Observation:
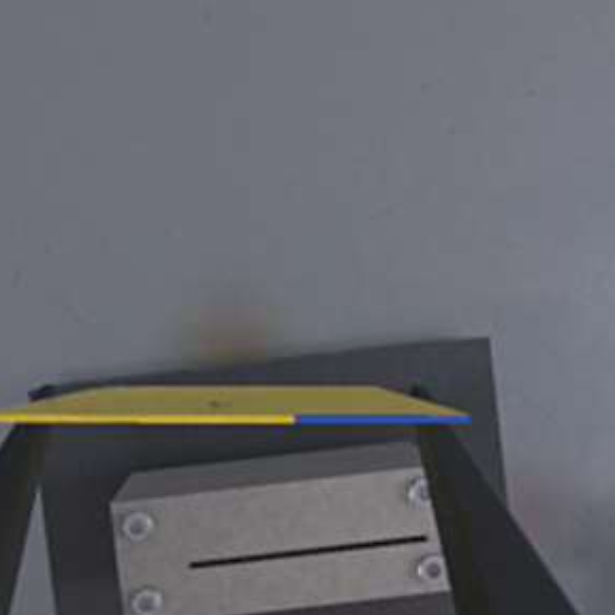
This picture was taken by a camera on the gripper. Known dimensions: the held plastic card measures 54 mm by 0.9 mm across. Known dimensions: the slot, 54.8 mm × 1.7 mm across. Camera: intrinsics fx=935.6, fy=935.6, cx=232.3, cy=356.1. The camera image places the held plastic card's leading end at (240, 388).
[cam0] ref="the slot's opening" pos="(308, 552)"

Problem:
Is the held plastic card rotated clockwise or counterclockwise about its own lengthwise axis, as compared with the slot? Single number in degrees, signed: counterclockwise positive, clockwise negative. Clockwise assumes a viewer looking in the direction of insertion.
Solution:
-7
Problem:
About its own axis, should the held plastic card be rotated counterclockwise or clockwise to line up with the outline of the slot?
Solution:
counterclockwise
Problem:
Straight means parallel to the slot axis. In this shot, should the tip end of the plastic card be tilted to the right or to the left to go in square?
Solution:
It should be tilted to the left.
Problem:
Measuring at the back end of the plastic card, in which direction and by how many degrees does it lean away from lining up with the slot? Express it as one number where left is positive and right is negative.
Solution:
+2°
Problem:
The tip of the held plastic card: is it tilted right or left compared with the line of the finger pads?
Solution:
right
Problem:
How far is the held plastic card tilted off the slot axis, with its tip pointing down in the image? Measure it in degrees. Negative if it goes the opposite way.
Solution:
1
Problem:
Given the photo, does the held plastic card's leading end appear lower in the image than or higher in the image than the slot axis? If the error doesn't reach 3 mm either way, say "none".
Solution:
higher
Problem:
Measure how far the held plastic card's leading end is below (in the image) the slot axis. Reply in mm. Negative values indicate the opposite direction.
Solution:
-38.4
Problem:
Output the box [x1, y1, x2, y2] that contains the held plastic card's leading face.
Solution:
[113, 386, 367, 391]
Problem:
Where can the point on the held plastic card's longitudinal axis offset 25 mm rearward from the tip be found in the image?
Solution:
(236, 394)
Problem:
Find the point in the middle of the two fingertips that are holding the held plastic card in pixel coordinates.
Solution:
(232, 394)
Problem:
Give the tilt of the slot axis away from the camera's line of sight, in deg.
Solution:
14
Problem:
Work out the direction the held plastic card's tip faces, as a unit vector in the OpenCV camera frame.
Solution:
[0.03, 0.00, 1.00]
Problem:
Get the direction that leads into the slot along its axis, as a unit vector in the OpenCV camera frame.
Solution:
[0.00, -0.03, 1.00]
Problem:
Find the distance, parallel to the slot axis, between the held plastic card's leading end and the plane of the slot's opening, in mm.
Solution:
Can't tell exactly when looking along the axis: probably 15 to 37 mm. A side view would settle it.
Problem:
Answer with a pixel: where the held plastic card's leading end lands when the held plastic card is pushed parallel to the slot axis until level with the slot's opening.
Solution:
(239, 382)
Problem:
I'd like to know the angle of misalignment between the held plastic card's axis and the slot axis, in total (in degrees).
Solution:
2
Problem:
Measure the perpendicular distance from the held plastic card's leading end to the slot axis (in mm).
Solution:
41.5
